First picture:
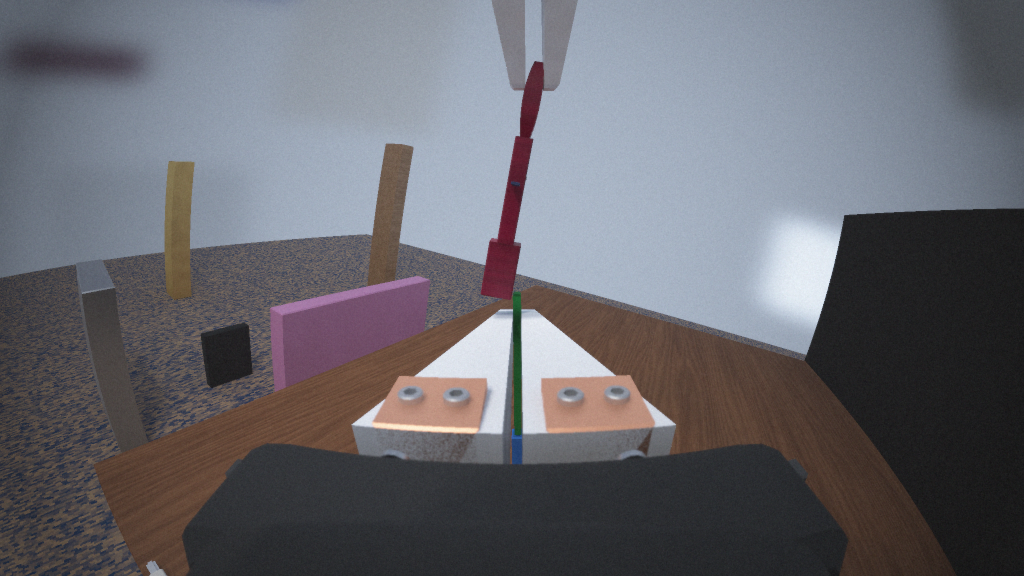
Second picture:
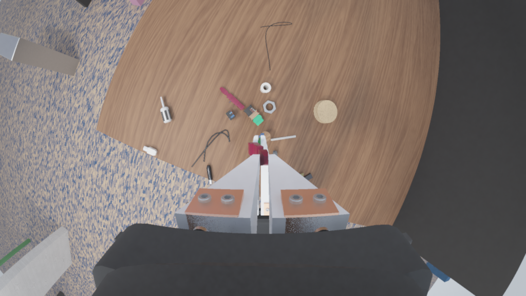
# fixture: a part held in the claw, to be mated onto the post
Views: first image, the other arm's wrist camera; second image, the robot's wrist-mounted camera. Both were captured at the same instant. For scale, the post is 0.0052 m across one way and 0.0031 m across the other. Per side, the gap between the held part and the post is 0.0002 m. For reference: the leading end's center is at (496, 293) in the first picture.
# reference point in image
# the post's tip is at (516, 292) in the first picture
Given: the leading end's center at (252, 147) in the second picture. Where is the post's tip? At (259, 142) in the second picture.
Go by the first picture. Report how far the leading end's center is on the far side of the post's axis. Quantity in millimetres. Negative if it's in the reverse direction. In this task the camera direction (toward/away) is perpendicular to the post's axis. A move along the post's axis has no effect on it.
-5

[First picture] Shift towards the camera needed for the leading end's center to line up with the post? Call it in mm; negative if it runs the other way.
-5

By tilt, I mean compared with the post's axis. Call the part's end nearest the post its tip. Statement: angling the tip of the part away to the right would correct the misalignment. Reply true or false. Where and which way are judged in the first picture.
true
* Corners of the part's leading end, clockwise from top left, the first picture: (483, 287), (511, 292), (511, 300), (480, 294)
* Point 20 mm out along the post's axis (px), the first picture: (516, 238)
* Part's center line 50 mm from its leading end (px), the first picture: (521, 153)
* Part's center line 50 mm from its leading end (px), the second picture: (259, 153)
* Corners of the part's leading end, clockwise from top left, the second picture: (248, 142), (257, 142), (257, 153), (248, 153)
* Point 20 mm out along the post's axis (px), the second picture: (258, 144)
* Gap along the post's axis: 1 mm
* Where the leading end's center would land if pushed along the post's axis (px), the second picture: (252, 147)
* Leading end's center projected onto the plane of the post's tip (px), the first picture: (496, 296)

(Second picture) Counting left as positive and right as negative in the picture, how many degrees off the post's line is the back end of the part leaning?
-11°

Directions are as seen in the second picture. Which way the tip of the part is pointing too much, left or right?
It points too much to the left.

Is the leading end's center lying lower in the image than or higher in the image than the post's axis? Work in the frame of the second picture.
Lower

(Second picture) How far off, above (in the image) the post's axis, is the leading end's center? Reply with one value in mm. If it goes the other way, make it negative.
-6
